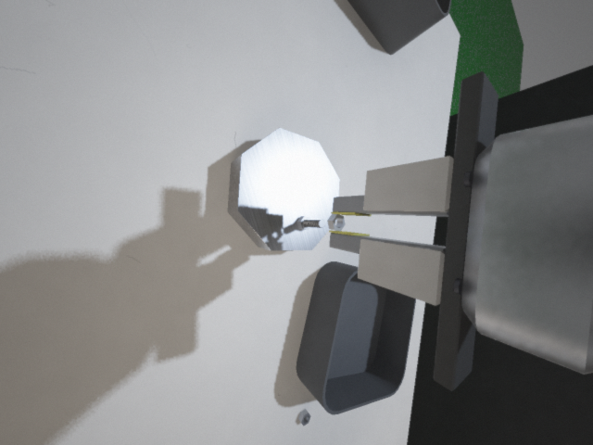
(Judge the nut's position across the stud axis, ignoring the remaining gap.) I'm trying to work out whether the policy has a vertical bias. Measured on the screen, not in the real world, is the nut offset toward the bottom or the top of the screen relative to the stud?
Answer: Top
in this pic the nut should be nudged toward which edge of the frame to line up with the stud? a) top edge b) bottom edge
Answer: b
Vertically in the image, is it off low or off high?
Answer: High
